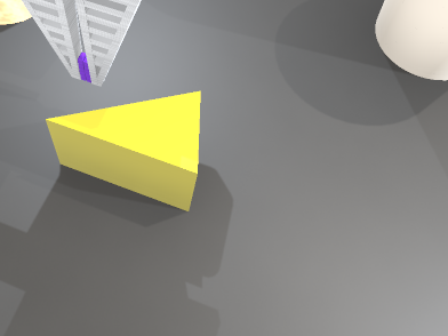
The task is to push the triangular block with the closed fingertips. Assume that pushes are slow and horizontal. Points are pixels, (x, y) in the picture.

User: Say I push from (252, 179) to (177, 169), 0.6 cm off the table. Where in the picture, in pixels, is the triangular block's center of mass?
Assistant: (147, 150)

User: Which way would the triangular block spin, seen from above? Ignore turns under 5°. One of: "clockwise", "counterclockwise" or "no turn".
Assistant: no turn
